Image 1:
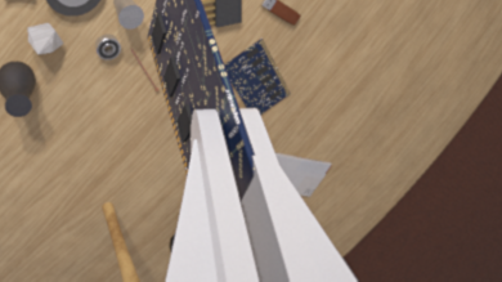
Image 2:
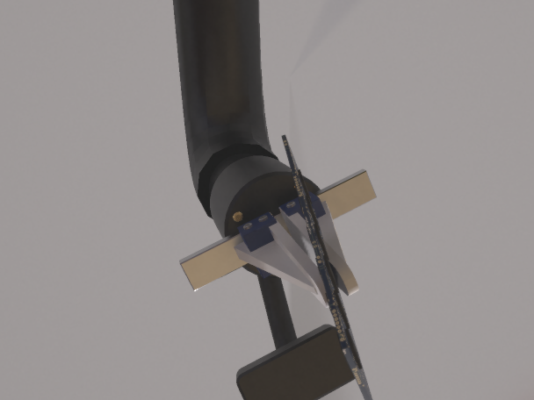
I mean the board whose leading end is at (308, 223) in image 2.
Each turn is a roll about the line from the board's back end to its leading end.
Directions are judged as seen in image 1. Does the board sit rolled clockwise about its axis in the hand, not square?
no
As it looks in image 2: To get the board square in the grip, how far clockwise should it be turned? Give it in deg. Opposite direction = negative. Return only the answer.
-14
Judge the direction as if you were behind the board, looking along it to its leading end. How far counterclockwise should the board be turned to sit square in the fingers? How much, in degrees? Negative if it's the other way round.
-14
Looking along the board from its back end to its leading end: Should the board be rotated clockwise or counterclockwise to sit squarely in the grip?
clockwise
